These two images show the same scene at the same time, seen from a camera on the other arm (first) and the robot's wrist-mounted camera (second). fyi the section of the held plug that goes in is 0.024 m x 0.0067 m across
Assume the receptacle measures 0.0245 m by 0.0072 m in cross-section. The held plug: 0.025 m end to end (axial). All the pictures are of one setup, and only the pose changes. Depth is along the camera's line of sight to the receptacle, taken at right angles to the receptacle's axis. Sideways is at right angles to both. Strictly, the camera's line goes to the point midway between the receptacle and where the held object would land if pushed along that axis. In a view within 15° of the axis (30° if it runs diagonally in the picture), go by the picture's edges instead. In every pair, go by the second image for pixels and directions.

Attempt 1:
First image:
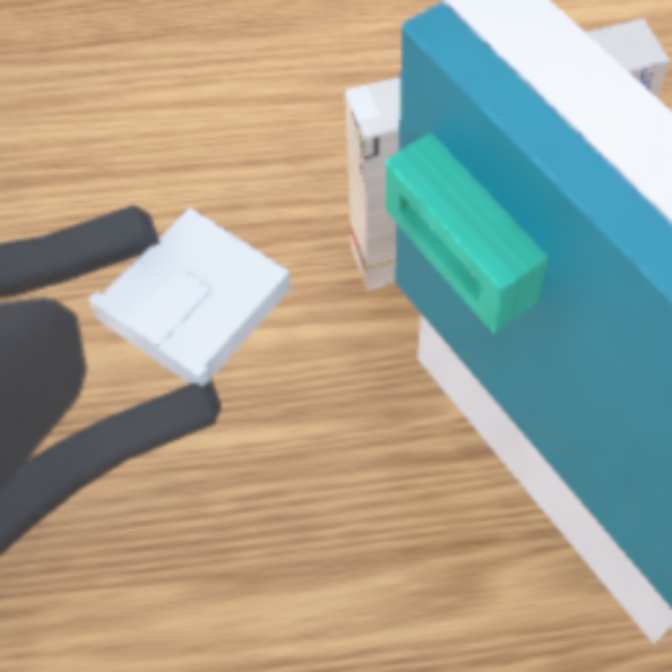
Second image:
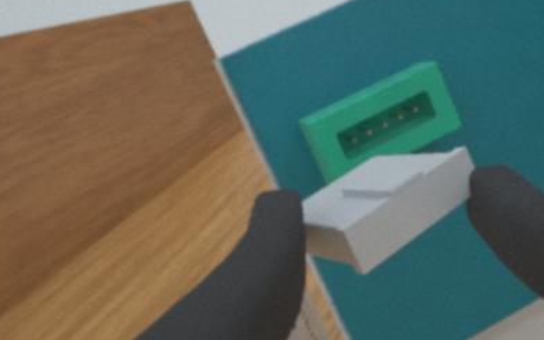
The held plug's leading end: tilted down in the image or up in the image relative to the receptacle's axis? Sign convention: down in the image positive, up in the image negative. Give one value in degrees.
+13

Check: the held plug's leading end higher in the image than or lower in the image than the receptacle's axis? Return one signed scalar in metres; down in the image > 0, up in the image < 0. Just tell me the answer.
+0.019

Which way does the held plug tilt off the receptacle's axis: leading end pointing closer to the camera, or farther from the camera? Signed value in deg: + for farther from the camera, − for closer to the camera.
-12

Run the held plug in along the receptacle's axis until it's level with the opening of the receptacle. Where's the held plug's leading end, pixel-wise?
(303, 178)

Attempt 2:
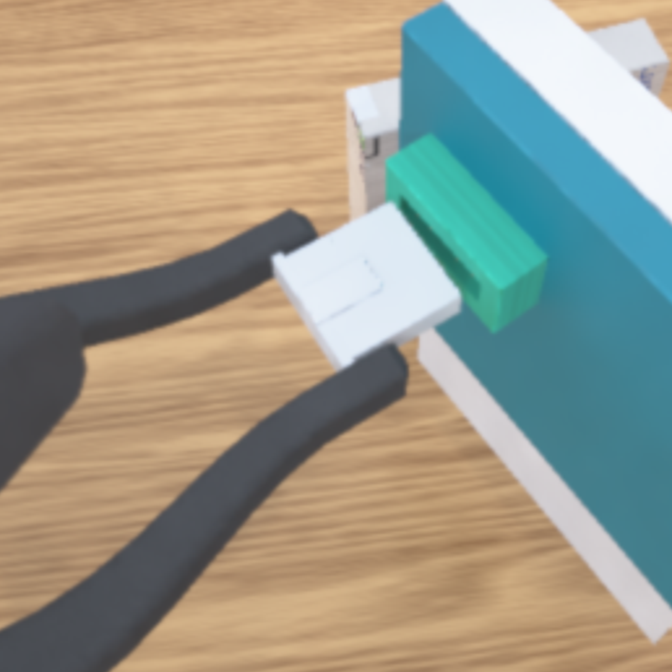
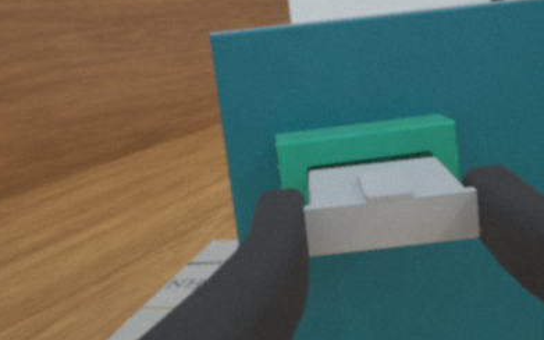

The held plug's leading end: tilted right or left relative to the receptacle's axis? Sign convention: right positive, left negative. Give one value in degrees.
+4

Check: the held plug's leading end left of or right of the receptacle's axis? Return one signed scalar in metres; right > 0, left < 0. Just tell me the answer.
0.000

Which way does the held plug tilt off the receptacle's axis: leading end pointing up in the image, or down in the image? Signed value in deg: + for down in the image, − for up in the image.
-1

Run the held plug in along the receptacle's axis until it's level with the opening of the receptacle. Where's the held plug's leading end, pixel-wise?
(371, 177)

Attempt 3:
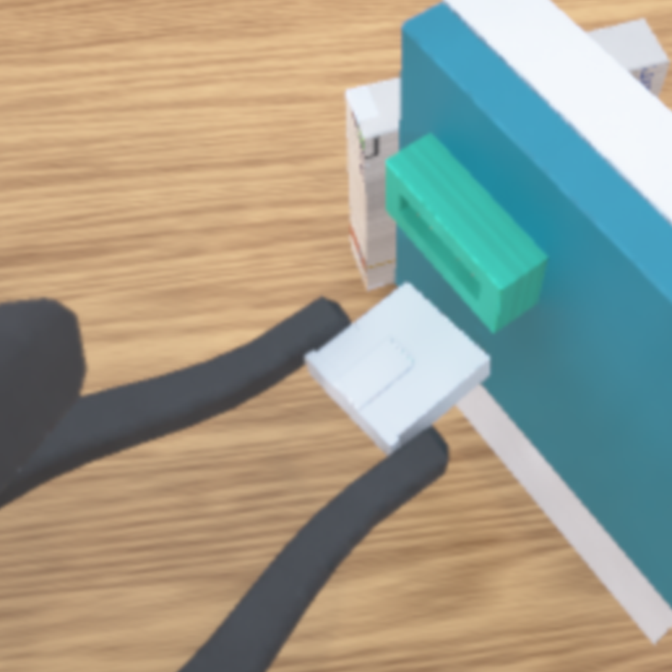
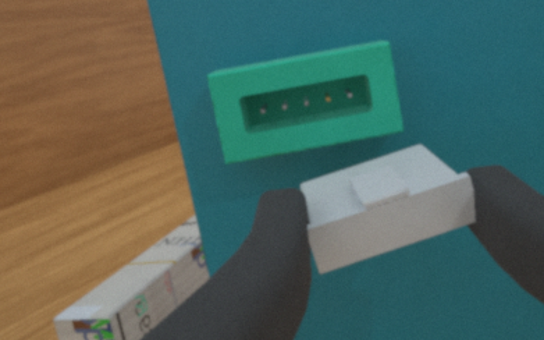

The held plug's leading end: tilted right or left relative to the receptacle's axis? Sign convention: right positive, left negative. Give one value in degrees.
-4

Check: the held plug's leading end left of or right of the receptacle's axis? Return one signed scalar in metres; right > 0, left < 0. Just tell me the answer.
+0.011

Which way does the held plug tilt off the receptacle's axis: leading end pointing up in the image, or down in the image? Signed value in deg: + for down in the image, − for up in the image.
-1

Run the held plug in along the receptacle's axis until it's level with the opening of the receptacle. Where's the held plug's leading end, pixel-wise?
(364, 175)

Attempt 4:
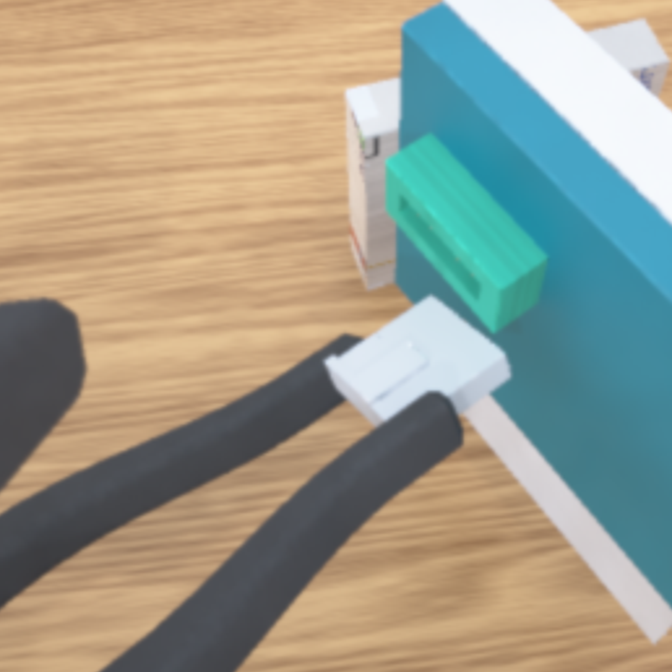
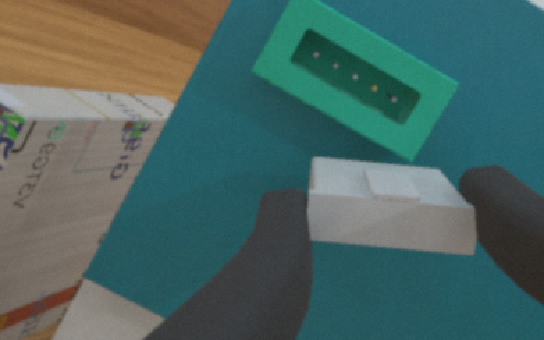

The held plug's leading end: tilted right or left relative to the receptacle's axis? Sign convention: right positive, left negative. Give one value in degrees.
0

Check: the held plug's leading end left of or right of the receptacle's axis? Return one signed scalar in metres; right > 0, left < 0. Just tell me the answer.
+0.004

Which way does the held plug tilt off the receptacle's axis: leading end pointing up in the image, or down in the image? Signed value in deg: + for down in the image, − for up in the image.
-1

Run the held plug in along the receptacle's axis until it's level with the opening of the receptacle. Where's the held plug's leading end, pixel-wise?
(373, 178)

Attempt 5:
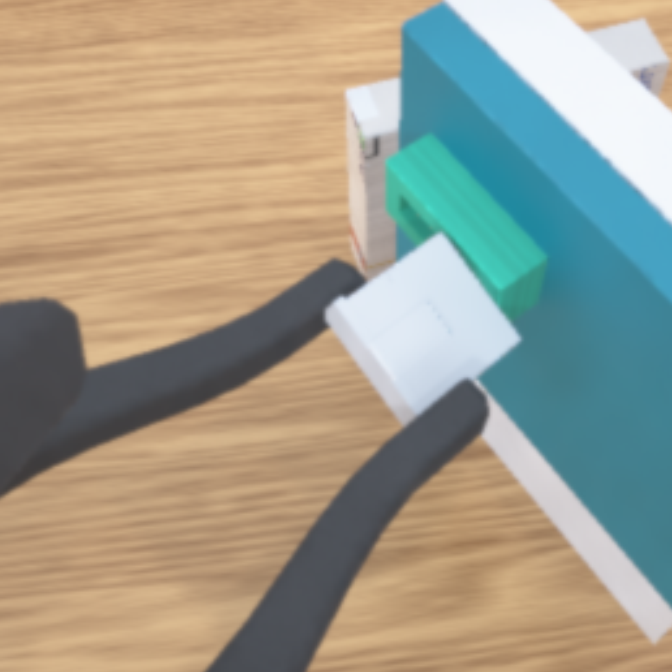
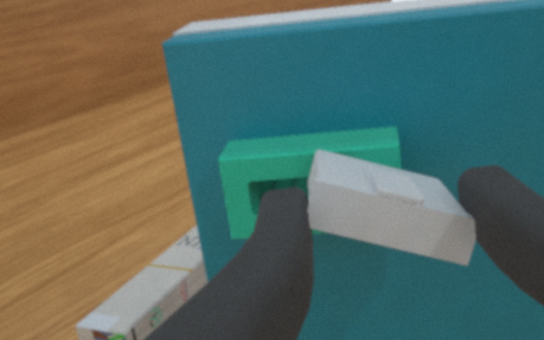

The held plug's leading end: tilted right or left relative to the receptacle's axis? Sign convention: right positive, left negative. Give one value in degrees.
-5

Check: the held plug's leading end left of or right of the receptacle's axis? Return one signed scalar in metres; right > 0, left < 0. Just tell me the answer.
+0.011

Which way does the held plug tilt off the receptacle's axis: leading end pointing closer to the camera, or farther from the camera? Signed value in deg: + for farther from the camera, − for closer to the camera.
+8

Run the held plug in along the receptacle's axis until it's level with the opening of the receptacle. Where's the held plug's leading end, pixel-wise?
(374, 178)

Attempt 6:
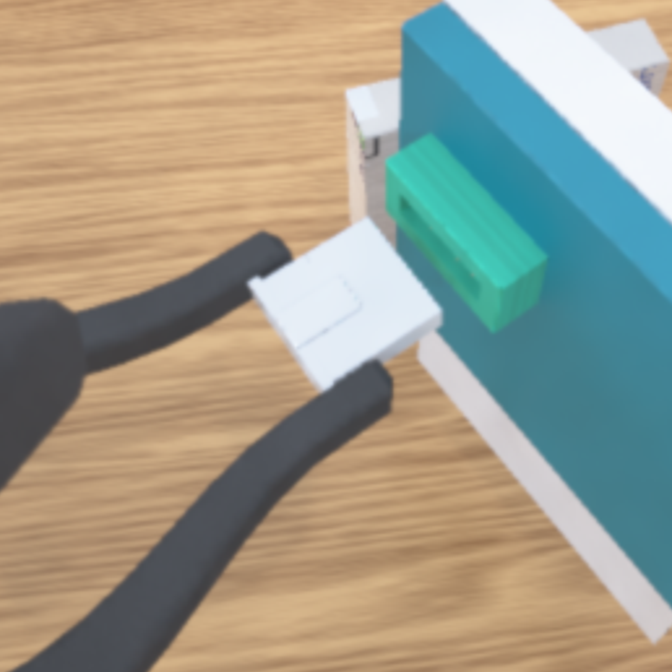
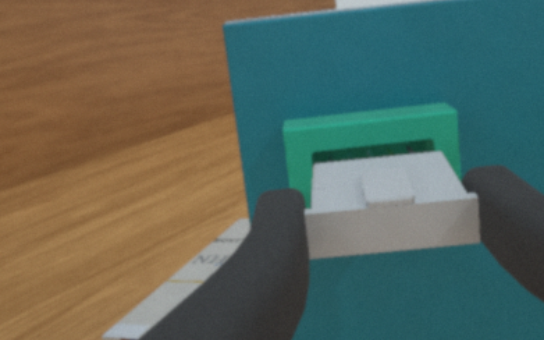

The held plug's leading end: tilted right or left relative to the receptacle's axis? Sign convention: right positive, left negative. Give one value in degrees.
+3

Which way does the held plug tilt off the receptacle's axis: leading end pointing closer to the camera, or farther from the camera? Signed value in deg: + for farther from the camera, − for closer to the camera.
-3

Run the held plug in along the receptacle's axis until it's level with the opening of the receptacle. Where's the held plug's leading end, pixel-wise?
(374, 163)
